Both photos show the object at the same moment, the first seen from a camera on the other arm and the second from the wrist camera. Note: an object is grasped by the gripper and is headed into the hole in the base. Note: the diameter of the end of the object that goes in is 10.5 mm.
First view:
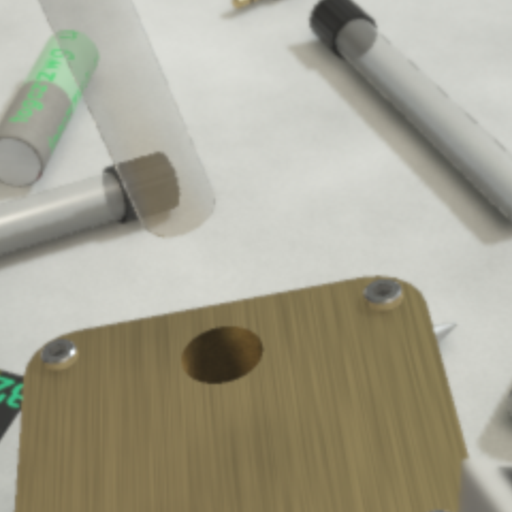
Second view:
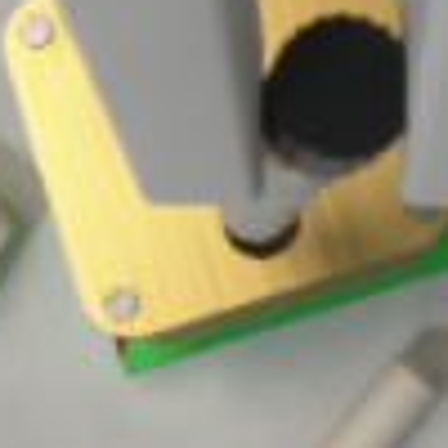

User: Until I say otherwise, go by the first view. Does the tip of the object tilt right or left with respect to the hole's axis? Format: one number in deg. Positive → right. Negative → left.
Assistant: 7
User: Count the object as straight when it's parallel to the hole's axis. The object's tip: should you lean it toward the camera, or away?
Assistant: away
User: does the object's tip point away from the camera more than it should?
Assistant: no
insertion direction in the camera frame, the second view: [0.00, 0.09, 1.00]
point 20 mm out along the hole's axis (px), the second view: (255, 207)
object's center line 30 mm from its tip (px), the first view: (96, 25)
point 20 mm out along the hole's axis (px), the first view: (190, 244)
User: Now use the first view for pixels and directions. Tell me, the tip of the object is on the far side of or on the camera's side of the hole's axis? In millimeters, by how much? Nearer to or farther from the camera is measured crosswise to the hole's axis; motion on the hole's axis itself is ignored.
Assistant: far side, 0.1 mm
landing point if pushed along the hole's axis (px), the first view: (220, 354)
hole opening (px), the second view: (261, 220)
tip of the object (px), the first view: (180, 214)
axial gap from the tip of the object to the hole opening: 25.2 mm
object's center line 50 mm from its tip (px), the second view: (294, 152)
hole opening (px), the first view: (221, 354)
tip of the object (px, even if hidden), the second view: (255, 203)
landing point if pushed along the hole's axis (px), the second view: (262, 220)
